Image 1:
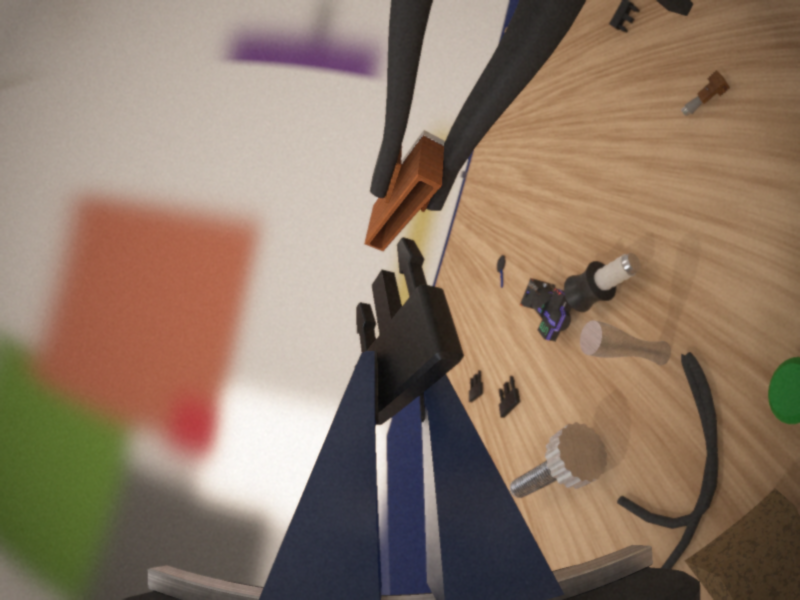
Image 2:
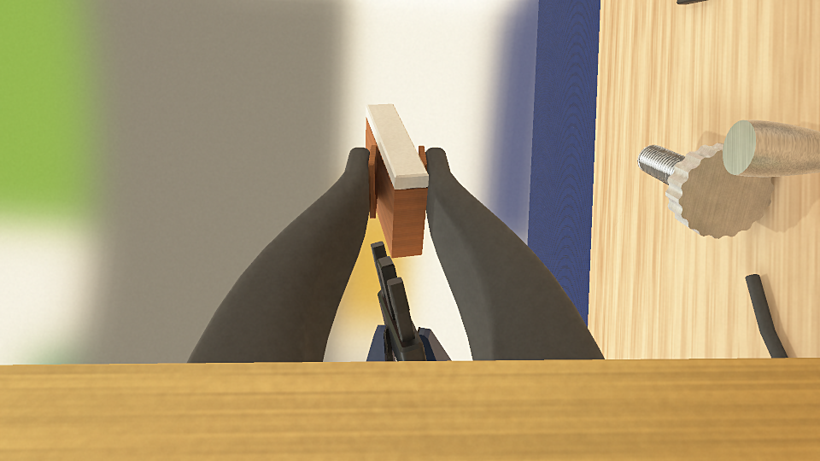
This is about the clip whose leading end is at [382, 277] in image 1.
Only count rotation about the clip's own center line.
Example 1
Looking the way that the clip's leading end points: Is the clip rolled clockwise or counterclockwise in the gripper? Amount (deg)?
Clockwise, 26°

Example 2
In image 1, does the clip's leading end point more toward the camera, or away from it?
Away

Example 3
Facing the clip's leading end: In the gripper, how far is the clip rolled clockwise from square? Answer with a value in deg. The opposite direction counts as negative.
-26
